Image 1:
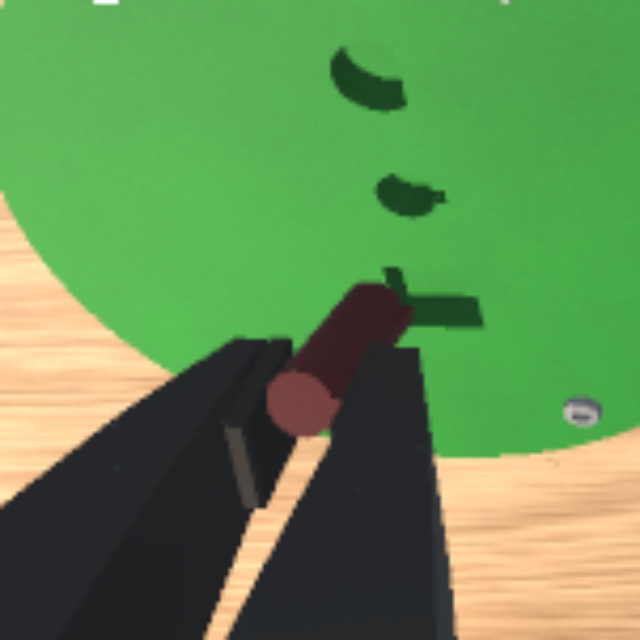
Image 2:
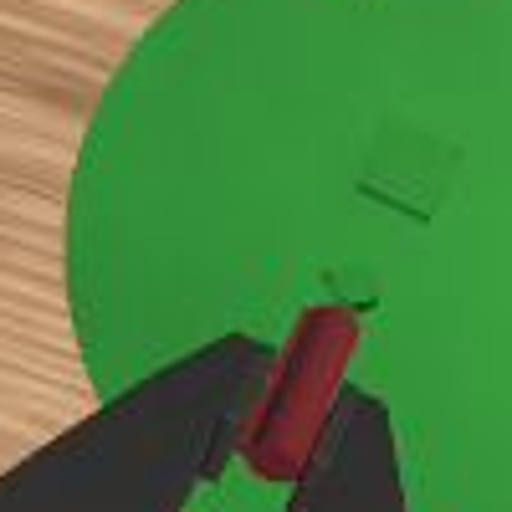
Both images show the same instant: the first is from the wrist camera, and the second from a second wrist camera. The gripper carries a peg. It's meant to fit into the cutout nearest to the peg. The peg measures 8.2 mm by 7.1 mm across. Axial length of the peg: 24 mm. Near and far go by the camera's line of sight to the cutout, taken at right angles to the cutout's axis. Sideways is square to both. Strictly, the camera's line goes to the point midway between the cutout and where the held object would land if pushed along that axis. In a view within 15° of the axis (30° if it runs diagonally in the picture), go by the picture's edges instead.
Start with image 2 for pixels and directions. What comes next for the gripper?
Swing the peg's back end 28° nearer to the camera, pivoting on its tip. Then guide it straight in.
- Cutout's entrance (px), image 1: [406, 195]
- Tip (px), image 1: [373, 310]
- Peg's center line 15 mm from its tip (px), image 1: [330, 365]
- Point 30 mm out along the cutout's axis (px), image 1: [348, 401]
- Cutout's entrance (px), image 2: [353, 288]
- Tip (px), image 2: [334, 324]
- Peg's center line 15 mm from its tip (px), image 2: [297, 407]
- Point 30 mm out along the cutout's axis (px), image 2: [319, 354]
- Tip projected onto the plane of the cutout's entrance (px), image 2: [353, 288]
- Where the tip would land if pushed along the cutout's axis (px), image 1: [405, 195]
